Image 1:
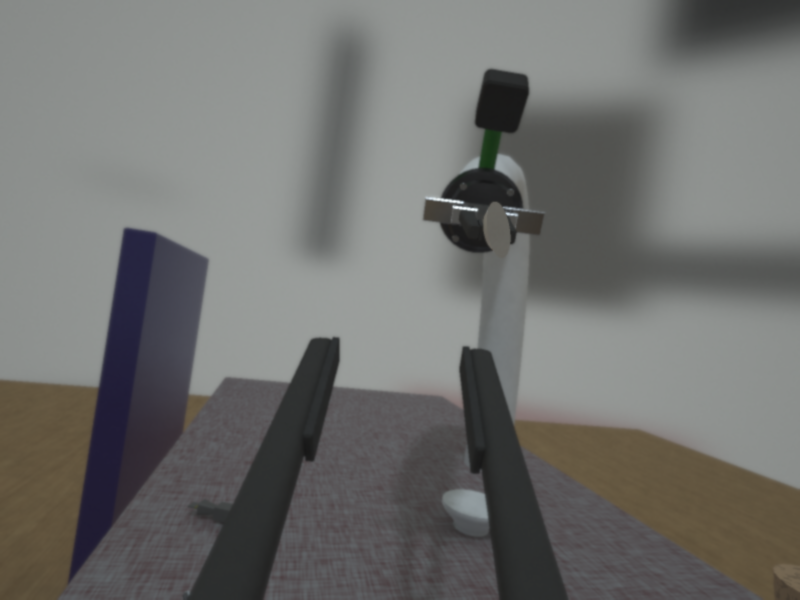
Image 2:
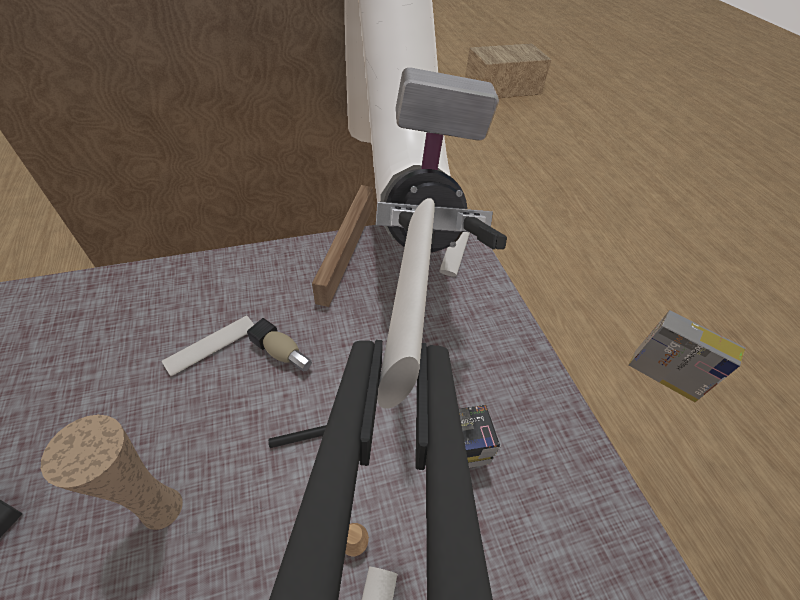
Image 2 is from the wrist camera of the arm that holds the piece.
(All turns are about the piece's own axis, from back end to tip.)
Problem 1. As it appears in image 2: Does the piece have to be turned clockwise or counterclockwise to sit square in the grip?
Counterclockwise
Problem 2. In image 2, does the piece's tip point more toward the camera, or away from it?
Away
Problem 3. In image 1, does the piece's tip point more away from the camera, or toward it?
Toward
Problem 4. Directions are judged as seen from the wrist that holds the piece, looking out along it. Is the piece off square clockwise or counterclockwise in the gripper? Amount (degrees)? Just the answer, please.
Clockwise, 18°
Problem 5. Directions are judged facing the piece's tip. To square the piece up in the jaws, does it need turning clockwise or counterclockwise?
Clockwise
